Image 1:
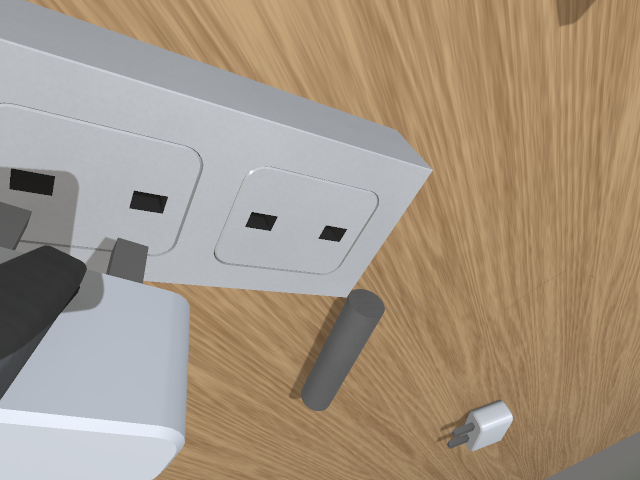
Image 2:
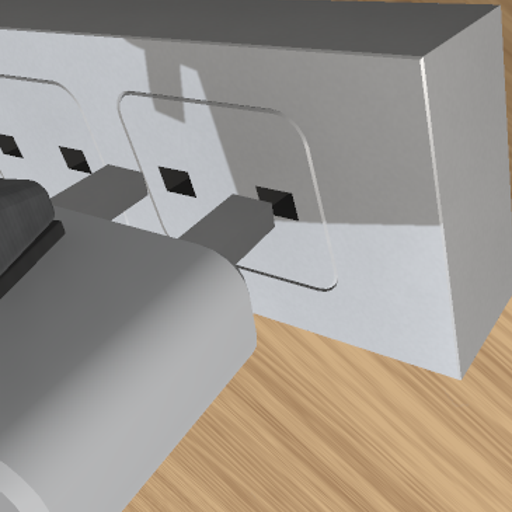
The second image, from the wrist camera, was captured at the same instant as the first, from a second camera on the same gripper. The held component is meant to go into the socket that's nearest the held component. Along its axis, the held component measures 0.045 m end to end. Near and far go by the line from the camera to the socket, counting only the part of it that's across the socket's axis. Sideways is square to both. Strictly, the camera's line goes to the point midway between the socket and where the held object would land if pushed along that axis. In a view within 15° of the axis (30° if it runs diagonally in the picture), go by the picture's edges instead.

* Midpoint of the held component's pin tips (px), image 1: (74, 230)
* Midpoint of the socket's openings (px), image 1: (94, 193)
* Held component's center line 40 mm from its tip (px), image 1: (4, 418)
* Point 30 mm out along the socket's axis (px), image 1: (85, 299)
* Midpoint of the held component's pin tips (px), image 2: (191, 192)
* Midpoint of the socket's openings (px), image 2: (224, 192)
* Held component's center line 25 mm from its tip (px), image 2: (41, 303)
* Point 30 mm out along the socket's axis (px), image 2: (47, 311)
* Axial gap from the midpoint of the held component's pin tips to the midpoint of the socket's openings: 7.5 mm
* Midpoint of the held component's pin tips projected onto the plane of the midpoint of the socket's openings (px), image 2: (228, 169)
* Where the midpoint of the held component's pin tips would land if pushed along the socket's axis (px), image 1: (77, 208)

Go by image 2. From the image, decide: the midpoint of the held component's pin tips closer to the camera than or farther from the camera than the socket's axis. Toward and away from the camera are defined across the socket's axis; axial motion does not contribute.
Closer

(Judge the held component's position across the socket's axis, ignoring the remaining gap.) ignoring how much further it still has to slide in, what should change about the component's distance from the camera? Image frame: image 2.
make it farther

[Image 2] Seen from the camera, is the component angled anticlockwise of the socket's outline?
No

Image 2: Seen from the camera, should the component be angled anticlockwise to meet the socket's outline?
Yes

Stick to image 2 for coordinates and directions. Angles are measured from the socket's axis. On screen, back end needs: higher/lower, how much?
Higher, 3°

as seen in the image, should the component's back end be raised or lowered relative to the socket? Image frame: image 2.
it should be raised.

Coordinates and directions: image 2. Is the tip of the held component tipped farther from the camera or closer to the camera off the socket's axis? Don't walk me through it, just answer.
Farther

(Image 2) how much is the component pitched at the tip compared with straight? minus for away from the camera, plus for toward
-7°
